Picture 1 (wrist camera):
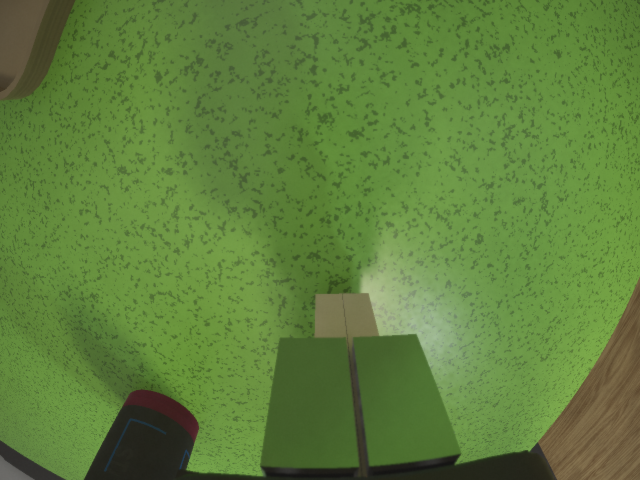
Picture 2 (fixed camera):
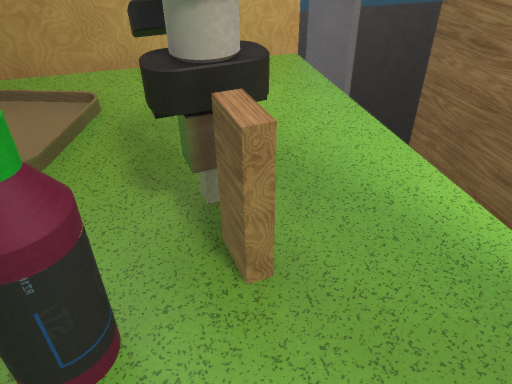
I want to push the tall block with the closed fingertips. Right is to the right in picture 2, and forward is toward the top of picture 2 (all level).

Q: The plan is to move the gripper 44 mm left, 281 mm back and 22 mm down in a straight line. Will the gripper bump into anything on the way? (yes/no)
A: yes
